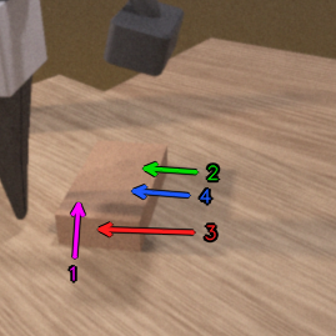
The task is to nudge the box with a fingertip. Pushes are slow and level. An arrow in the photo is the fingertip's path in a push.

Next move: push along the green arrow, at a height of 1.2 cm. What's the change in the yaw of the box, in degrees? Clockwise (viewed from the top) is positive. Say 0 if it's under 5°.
-13
